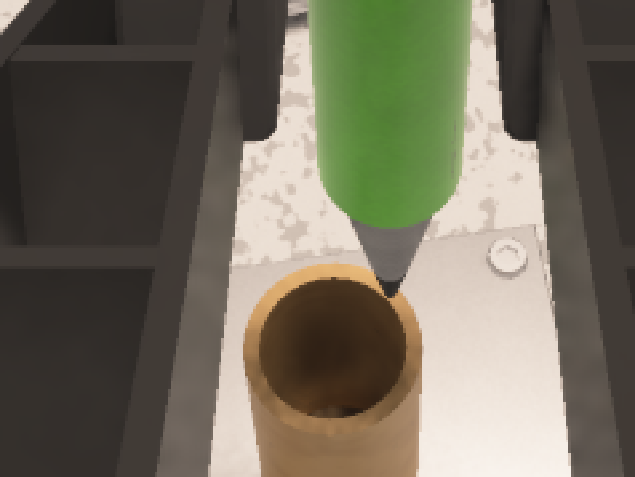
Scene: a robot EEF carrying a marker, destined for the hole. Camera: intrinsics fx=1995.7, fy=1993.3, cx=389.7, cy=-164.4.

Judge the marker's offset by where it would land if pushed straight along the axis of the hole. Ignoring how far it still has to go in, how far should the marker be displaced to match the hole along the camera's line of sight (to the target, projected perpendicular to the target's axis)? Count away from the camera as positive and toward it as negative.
-1 mm
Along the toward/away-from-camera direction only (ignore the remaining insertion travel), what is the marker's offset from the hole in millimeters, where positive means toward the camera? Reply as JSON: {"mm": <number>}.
{"mm": -1}
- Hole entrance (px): (332, 346)
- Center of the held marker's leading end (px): (390, 292)
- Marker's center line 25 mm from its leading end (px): (390, 192)
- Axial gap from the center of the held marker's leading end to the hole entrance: 12 mm
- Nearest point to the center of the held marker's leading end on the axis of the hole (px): (330, 305)
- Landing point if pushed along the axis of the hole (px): (390, 334)
